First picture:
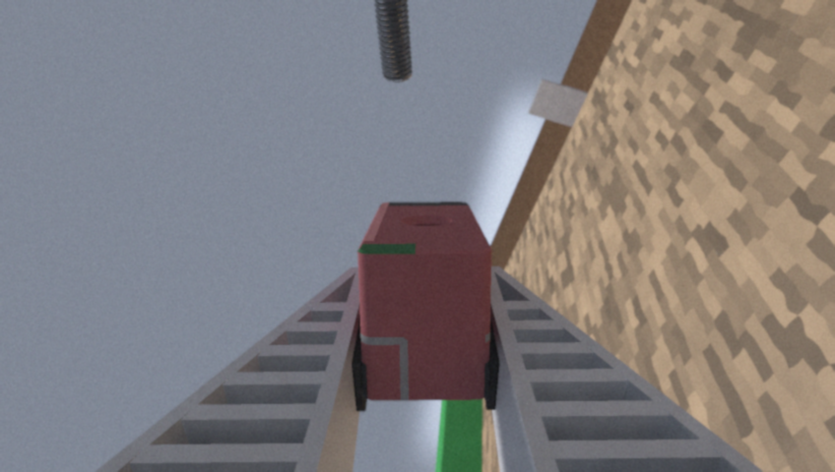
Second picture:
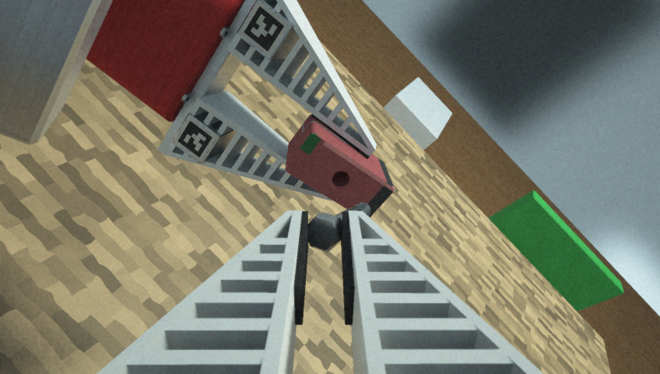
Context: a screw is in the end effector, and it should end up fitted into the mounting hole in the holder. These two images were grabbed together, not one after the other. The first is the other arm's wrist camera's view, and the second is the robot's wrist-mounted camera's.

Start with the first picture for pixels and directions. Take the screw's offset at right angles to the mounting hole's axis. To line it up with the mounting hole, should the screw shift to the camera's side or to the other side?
the camera's side

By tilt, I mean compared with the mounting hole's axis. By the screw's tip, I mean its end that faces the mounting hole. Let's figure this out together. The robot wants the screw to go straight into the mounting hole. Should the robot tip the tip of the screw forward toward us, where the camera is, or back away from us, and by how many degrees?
Forward toward us, 32.4 degrees.

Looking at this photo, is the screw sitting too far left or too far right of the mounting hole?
It's sitting too far left.

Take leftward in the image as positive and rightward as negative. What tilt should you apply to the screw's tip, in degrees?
2.9°
